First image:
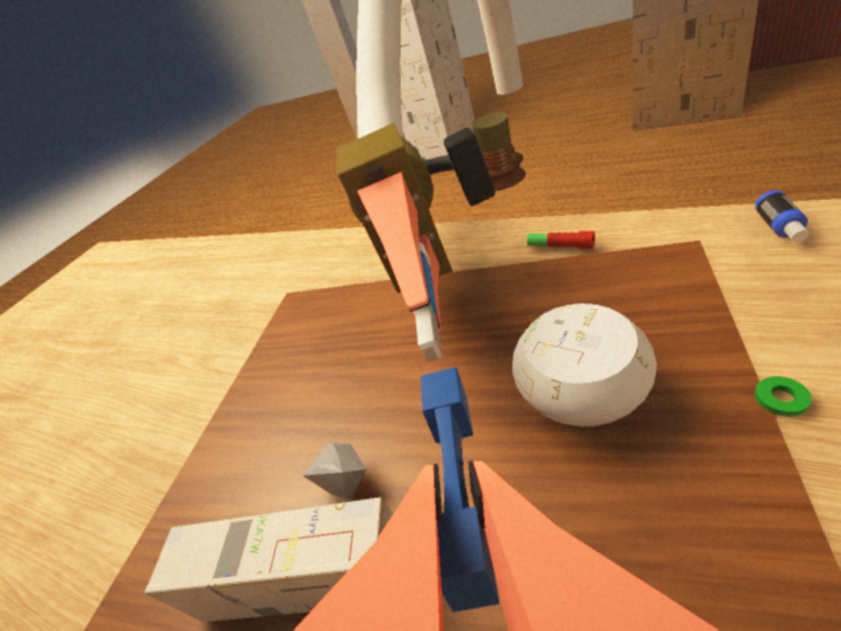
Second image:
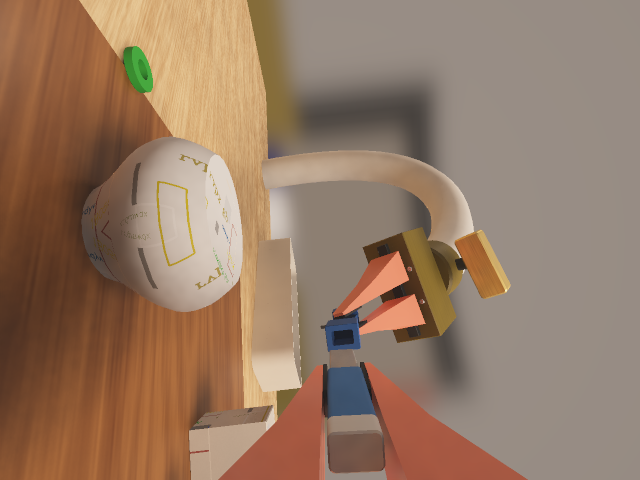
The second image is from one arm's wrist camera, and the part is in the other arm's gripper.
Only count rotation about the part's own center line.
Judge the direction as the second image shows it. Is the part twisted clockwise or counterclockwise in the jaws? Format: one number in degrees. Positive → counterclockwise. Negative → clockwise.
-12
